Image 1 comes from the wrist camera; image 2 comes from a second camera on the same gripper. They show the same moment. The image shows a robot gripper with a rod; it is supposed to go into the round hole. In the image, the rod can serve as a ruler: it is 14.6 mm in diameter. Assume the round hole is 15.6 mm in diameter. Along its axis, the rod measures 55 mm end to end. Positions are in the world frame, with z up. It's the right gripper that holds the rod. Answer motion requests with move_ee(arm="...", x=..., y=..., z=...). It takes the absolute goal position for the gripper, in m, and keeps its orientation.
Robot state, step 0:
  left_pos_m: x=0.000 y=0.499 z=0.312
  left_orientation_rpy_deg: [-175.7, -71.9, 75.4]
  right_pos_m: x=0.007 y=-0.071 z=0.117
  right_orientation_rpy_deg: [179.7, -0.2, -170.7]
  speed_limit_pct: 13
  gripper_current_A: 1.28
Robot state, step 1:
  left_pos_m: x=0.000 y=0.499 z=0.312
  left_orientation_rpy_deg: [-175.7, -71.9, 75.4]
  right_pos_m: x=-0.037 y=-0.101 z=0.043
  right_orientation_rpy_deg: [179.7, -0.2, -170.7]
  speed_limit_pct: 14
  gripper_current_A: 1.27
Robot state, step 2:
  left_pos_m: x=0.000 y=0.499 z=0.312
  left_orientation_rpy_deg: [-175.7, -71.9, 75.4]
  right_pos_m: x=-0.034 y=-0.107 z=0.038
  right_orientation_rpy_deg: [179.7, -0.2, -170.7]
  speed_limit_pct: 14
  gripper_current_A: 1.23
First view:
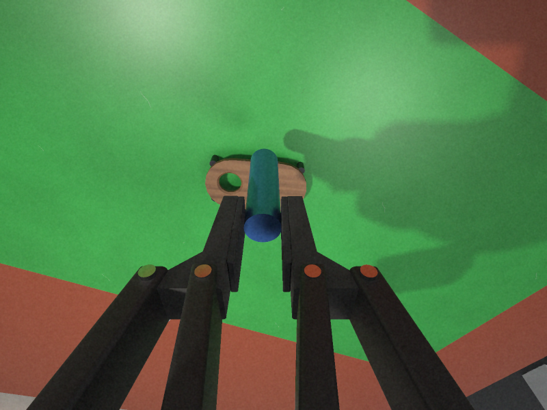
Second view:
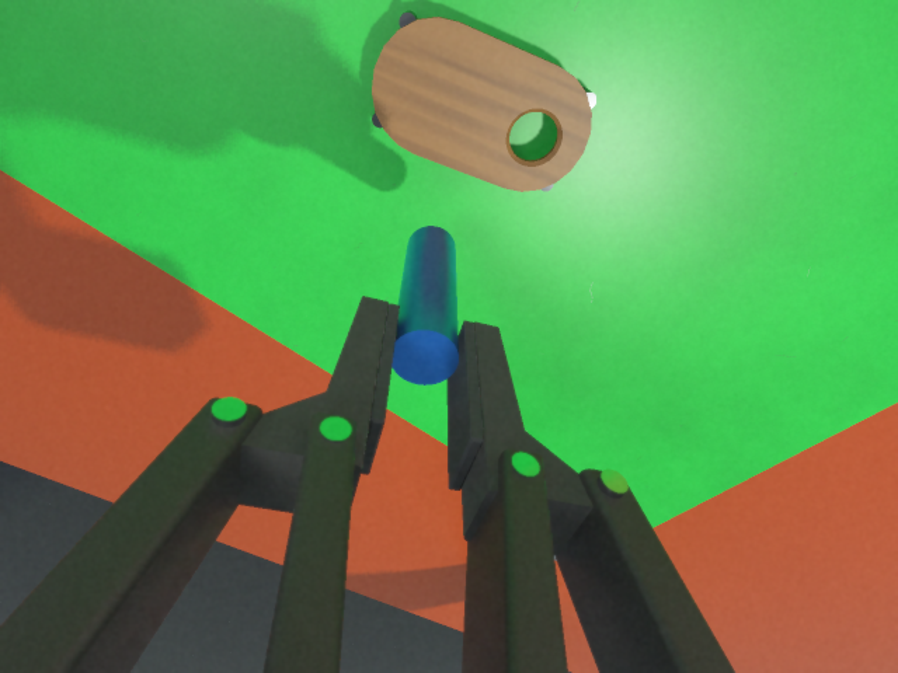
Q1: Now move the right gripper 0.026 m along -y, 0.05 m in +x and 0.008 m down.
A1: move_ee(arm="right", x=0.016, y=-0.133, z=0.030)
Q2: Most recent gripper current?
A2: 1.23 A
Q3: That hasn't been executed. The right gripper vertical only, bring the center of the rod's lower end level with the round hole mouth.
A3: move_ee(arm="right", x=-0.034, y=-0.107, z=0.008)
